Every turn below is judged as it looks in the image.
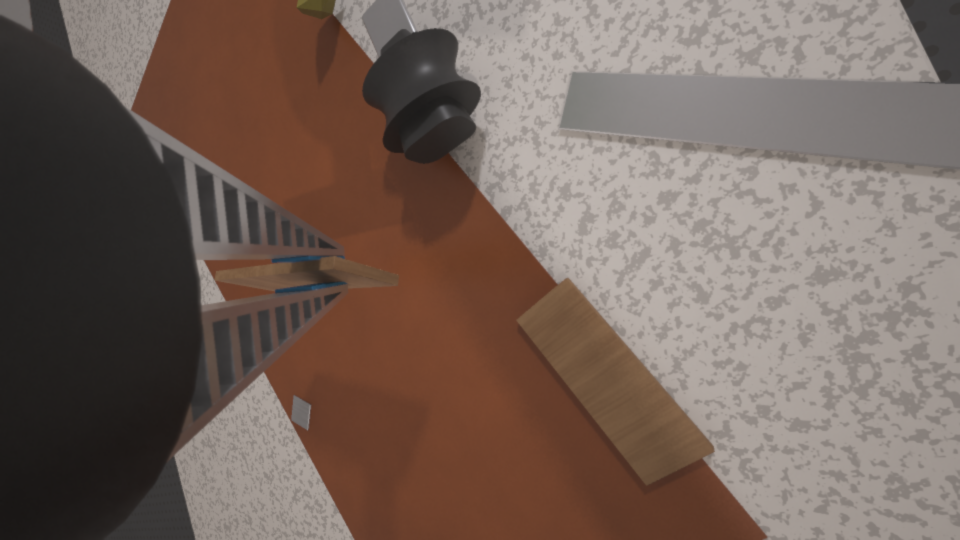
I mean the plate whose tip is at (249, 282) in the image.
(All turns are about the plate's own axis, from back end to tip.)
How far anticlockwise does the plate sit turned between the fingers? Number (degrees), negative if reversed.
-17
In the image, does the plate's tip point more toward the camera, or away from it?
away
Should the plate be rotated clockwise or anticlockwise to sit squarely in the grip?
anticlockwise
